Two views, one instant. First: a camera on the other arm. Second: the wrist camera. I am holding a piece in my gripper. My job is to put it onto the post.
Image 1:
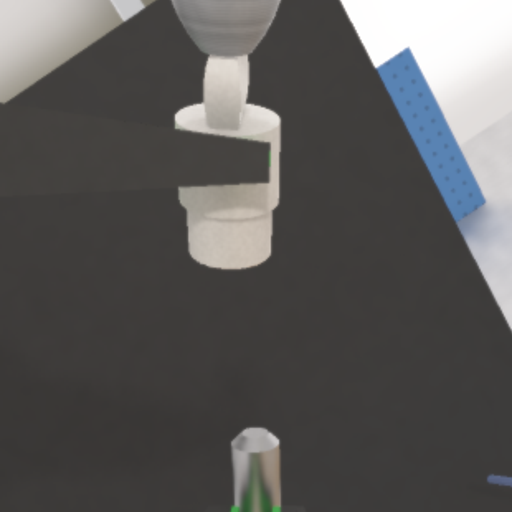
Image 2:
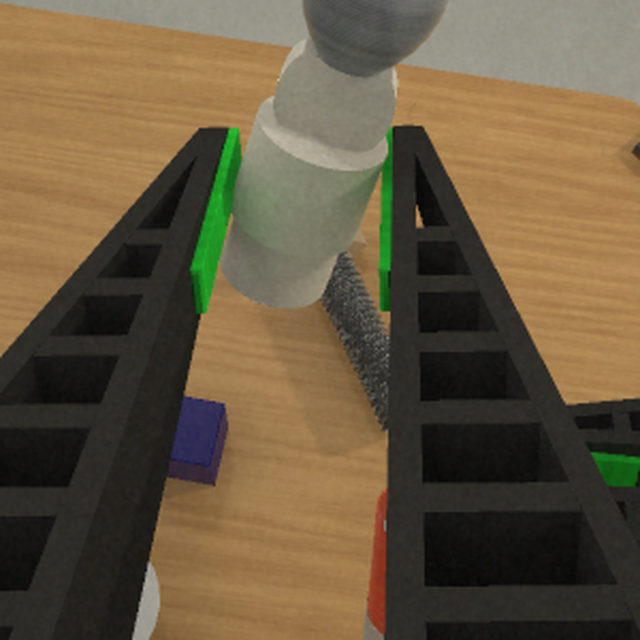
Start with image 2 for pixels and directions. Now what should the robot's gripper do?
Swing the piece's rear end 14° left and 3° towards the camera, pivoting on its leading end. Move the piece 23.2 mm right and 4.4 mm away from the camera. Then slide it straight on.
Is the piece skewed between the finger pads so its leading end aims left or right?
left
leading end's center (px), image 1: [230, 251]
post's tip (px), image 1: [254, 432]
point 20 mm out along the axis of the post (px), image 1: [250, 313]
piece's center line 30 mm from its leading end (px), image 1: [226, 71]
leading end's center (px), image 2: [273, 272]
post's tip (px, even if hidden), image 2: [431, 396]
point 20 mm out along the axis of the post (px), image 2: [444, 291]
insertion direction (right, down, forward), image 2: [-0.08, 0.86, 0.50]
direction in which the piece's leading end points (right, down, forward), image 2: [-0.32, 0.84, 0.44]
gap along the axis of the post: 25.0 mm
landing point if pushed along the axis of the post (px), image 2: [269, 408]
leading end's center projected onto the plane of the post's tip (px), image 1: [236, 385]
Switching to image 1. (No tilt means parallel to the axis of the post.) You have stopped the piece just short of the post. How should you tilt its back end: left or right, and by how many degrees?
Left, 2°
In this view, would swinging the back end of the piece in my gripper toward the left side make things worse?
No
